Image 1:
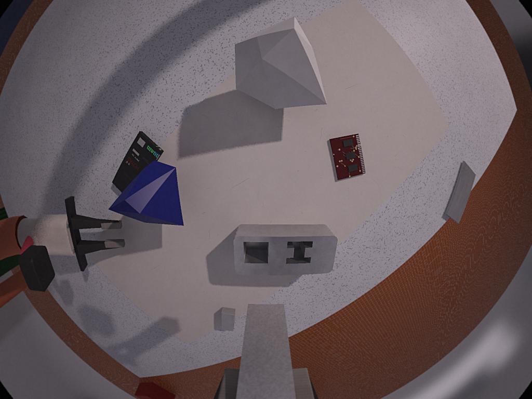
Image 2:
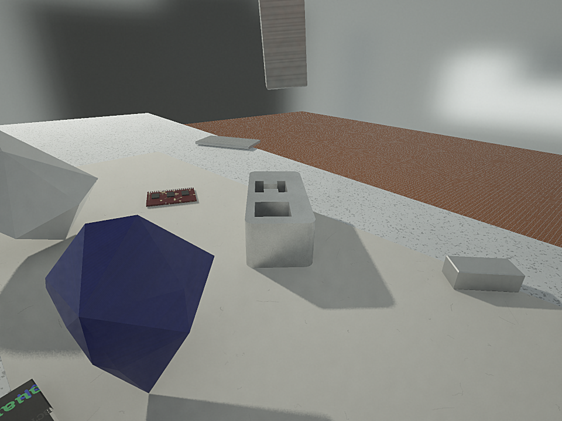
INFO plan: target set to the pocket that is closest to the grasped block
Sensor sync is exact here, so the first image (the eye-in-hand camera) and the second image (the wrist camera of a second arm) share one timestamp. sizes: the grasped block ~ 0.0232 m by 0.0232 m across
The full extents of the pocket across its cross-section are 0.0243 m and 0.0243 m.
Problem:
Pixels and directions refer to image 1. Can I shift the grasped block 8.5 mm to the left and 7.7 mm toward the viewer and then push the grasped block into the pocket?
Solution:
No. Swing the grasped block's rear end 5° away from the viewer, pivoting on its leading end. Then make that move, and push it straight in.
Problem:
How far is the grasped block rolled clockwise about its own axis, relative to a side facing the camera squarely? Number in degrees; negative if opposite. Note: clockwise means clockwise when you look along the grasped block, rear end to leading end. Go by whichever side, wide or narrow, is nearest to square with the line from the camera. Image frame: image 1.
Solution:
0
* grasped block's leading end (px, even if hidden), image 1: (266, 316)
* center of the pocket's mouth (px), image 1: (255, 253)
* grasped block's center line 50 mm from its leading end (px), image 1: (266, 377)
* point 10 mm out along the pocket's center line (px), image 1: (255, 258)
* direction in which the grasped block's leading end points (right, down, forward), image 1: [0.00, -0.14, 0.99]
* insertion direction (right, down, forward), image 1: [-0.02, -0.23, 0.97]
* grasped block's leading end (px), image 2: (285, 86)
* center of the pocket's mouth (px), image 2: (272, 208)
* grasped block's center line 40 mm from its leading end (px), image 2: (280, 9)
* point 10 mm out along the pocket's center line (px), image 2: (272, 195)
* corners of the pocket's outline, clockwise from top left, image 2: (254, 201), (288, 201), (291, 216), (254, 216)
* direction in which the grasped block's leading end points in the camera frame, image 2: [0.07, 0.89, 0.45]
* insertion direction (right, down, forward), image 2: [-0.02, 0.91, 0.42]
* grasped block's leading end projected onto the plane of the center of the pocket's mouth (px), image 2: (283, 203)
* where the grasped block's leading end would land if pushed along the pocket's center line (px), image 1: (264, 259)
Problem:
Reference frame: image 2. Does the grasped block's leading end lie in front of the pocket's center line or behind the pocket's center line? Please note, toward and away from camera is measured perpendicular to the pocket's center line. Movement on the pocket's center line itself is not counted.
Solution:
behind
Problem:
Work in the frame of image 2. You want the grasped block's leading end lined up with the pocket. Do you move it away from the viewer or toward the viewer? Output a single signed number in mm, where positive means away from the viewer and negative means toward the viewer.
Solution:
-8.8
